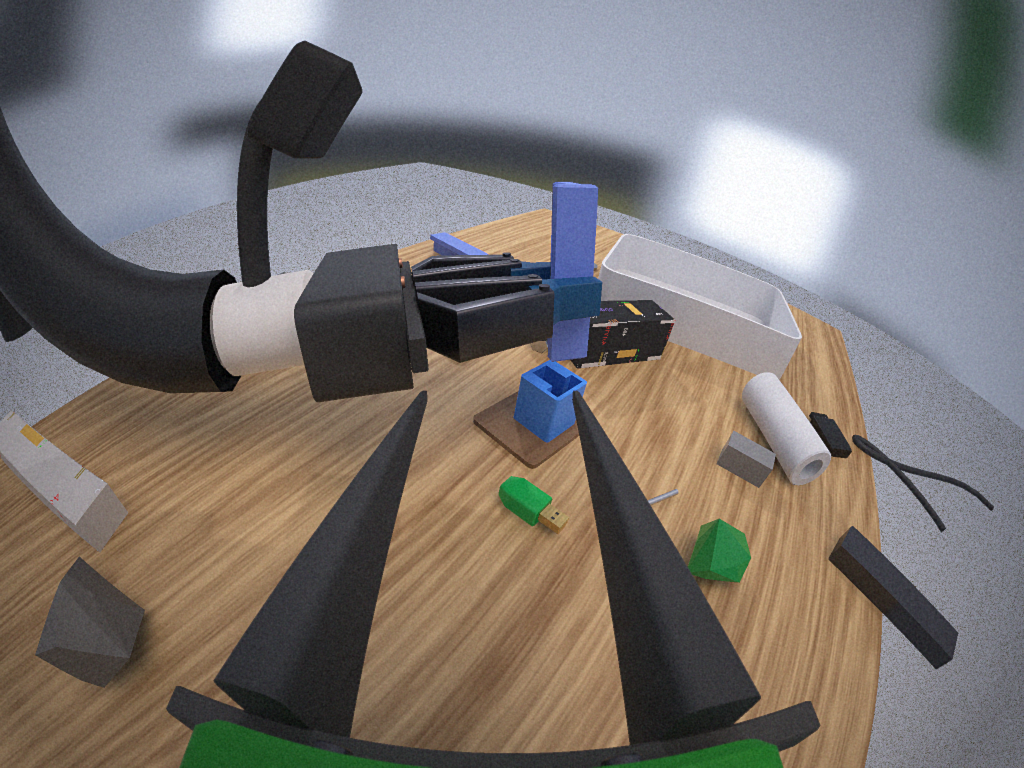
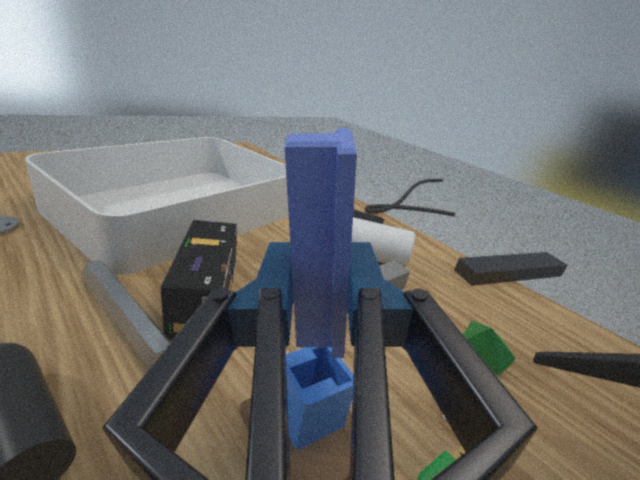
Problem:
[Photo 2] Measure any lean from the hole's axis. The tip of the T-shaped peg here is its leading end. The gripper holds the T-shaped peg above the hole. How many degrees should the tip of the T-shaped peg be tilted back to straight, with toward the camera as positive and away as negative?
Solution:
+7°
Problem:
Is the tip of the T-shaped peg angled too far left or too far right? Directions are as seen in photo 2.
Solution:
Too far right
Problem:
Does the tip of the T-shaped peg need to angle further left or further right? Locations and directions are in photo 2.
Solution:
Further left
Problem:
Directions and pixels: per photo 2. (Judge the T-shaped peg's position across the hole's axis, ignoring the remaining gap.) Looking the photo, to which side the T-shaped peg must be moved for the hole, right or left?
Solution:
Right
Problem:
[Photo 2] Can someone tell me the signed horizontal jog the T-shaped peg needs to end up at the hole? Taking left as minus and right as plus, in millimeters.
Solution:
+1.6 mm
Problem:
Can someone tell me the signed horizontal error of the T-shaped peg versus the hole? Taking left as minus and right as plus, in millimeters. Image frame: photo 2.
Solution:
-1.6 mm
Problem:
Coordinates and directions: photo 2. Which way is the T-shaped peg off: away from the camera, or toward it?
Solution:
away
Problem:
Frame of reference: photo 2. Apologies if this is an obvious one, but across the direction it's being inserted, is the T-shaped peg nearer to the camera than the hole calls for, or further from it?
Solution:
further
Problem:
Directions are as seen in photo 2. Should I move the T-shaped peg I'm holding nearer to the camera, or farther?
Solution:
I should move it nearer.
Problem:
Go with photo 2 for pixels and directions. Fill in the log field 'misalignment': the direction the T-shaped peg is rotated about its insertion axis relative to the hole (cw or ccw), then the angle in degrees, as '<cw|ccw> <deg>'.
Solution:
cw 31
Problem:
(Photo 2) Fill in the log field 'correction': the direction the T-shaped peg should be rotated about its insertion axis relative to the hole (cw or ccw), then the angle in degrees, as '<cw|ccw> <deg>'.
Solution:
ccw 31
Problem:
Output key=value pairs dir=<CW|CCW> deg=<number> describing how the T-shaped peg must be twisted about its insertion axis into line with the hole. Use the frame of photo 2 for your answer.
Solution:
dir=CCW deg=31
